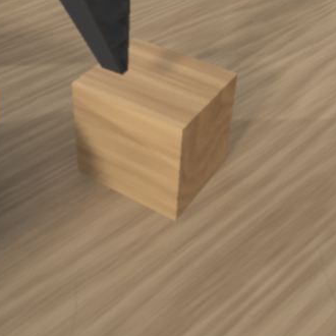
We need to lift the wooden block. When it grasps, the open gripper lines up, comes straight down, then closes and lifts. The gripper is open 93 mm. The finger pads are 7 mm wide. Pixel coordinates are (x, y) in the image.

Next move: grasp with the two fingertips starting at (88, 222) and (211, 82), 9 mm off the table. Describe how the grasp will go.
It's held firmly, and lifts cleanly.
